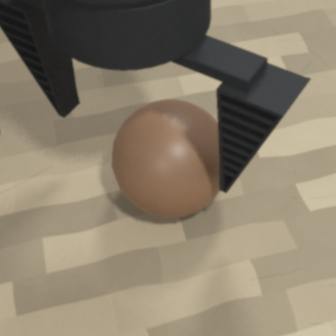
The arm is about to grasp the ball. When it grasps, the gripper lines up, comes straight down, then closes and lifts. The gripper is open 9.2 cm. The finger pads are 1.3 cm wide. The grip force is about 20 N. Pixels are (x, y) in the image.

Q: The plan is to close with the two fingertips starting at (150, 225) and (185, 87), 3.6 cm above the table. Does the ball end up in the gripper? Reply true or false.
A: true
